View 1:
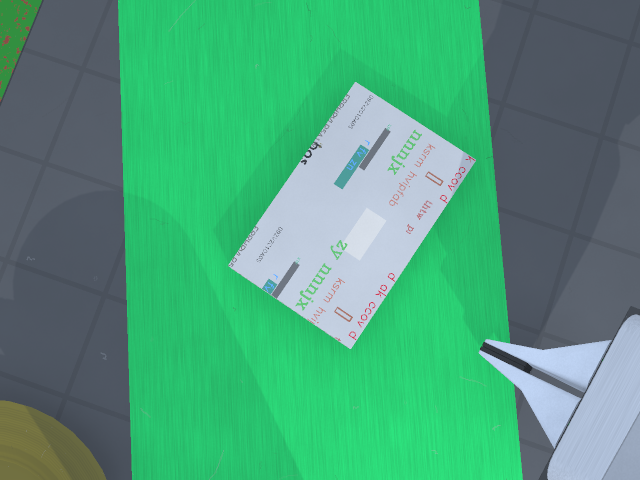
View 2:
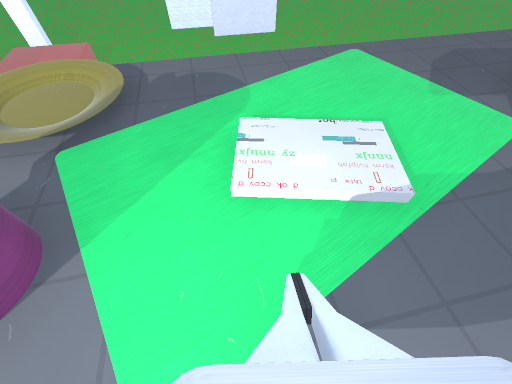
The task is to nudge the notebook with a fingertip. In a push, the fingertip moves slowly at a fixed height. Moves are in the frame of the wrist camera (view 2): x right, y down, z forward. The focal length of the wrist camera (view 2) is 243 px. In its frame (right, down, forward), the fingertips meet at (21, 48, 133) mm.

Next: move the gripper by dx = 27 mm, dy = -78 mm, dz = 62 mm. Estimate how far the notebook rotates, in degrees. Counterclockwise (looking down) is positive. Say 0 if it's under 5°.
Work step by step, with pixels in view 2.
The push goes from (294, 279) to (315, 154).
In view 2, it goes mostly up.
The center of mass is at (314, 155).
The push's line passes through the center of mass.
Pushing up, through the center of mass, slides it with almost no turn.
Answer: 0

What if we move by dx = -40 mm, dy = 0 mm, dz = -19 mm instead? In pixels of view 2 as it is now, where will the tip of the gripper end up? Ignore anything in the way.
(216, 294)

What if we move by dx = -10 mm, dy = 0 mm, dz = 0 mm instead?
(277, 279)
